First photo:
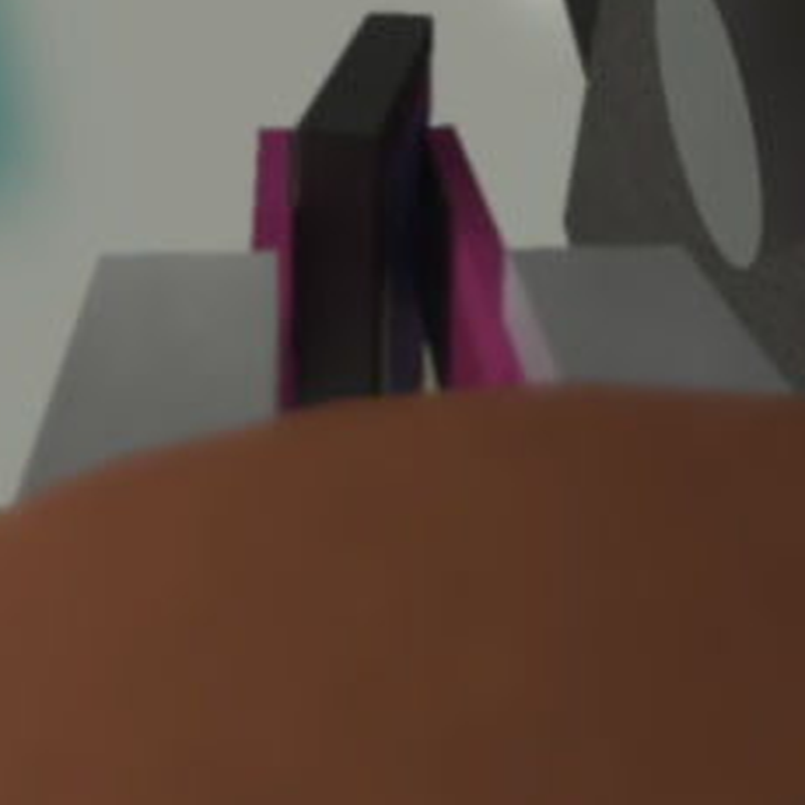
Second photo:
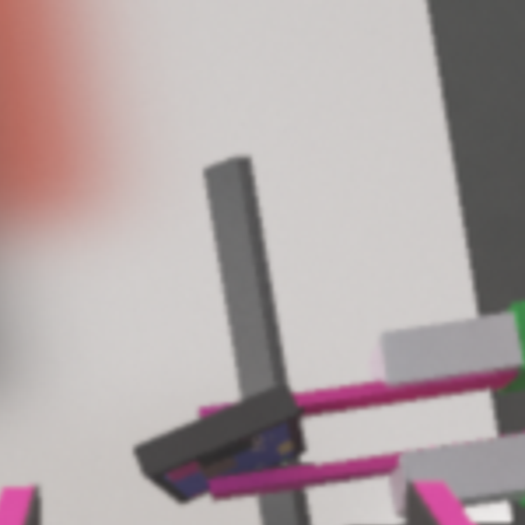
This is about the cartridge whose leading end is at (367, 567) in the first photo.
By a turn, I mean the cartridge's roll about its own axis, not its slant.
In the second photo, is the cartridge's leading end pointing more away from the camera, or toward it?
Toward

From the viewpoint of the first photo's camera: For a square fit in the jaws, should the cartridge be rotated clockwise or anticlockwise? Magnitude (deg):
Anticlockwise, 14°

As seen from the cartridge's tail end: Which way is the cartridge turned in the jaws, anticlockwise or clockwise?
Clockwise

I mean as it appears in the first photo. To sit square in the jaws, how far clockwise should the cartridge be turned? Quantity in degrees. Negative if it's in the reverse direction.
-14
